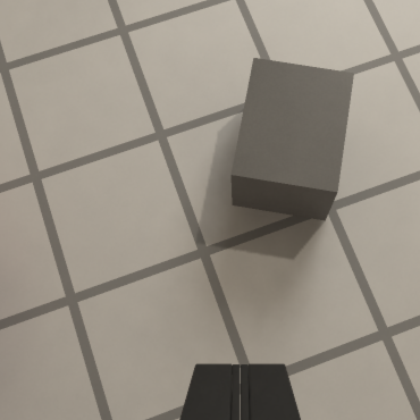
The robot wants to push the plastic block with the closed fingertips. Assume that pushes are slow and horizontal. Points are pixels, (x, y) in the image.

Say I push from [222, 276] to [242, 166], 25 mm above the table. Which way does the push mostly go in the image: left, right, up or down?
up

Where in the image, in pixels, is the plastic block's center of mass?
[290, 141]

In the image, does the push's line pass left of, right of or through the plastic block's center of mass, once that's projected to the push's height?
Left of it

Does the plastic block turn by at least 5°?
Yes
